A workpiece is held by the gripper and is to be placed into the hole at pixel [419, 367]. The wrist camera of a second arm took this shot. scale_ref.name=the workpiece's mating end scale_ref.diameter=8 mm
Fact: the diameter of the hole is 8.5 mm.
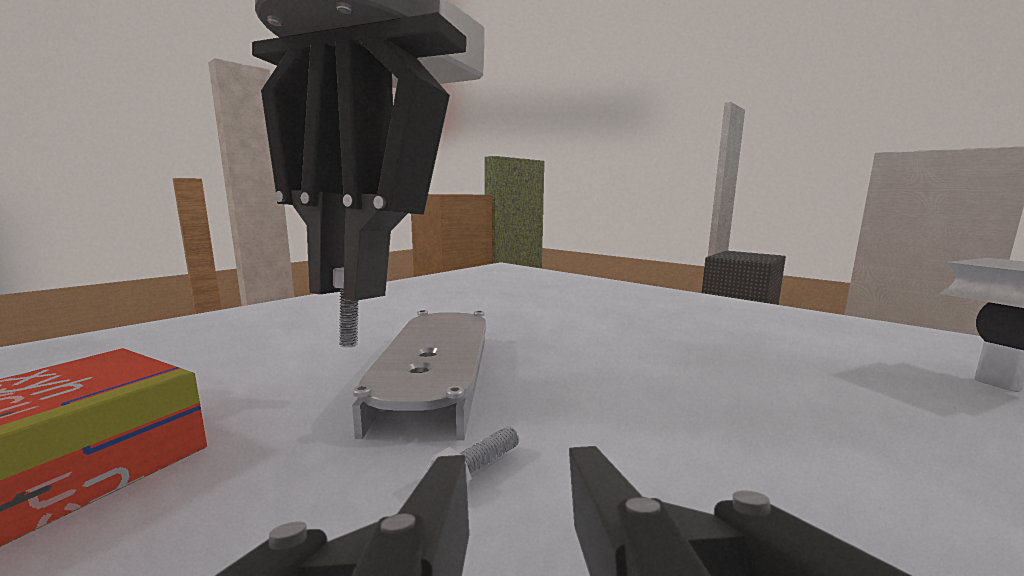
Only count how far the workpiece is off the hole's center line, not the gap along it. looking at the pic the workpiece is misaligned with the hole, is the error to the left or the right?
to the left
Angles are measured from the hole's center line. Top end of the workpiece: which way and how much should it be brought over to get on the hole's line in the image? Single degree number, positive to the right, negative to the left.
-5°
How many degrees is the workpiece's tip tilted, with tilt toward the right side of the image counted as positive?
-5°
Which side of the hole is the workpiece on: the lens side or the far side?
the far side
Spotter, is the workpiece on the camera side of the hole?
No
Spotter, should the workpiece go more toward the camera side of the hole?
Yes
